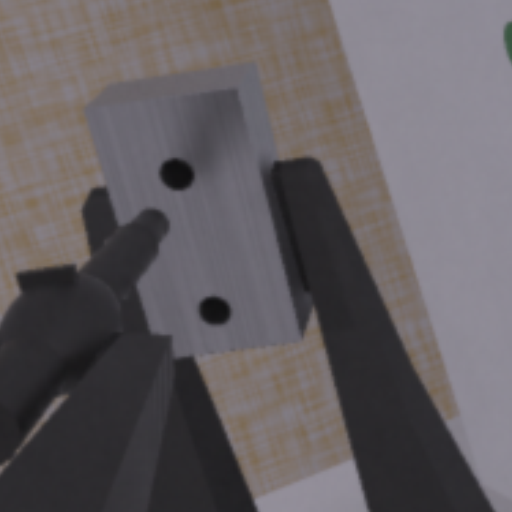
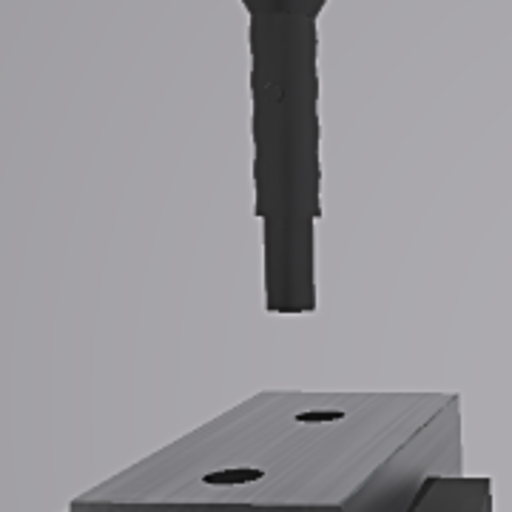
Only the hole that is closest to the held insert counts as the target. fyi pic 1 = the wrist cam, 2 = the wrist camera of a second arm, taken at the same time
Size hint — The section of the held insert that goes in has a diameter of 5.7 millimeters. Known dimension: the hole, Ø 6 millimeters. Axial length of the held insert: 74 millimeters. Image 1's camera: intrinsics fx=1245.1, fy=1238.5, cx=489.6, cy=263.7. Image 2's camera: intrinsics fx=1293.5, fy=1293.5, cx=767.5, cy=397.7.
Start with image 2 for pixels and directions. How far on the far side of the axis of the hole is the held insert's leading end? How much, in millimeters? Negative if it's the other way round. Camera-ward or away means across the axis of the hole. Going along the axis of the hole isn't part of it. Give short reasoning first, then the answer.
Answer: Image 2: tip at (290, 310), hole at (319, 416)
Image 1: tip at (153, 224), hole at (176, 174)
Let g be the gap along the axis, d the offset away from image 2's camera, and s the offset to the right in image 2
s ≈ -2.5 mm
In image 2 it looks 13.2 mm out along the axis: 0.97 g + 0.23 d = 13.2
In image 1 it looks 1.4 mm across the axis (right is positive): -0.92 d + 0.4 s = 1.4
Solving: g = 14.2 mm, d = -2.6 mm
Final answer: -2.6
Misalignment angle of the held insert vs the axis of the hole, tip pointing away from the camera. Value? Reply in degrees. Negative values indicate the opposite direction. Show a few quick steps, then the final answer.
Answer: If it were straight, the held insert would be seen about 81° from end-on
It's seen about 85° from end-on
Its tail end leans 85 - 81 = 4° away from the camera, so its tip points towards the camera
Final answer: -4
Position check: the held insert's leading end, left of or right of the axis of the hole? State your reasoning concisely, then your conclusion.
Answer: Tip at (290, 310), hole at (319, 416)
Gap along the axis ≈ 14.2 mm
Pushed straight in, it lands at (299, 422)
Its miss has a component of 21.0 px left
Scale that way ≈ 8.38 px/mm
Offset = 21.0 / 8.38 = 2.5 mm
Final answer: left
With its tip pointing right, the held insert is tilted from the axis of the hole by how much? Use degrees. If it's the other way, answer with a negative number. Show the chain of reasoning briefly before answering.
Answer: Tip at (290, 310)
30 mm back along its center line: (284, 59)
If it were straight, that would be at (272, 57)
The difference has a component of 11.9 px right
At about 9.01 px/mm, that's 11.9 / 9.01 = 1.3 mm
Its tail end leans asin(1.3 / 30) = 2° that way, so its tip points left
Final answer: -2
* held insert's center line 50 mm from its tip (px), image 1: (51, 344)
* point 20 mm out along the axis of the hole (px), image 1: (146, 217)
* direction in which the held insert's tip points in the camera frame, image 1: [0.01, -0.34, 0.94]
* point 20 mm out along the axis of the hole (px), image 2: (308, 259)
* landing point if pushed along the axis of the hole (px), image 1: (174, 193)
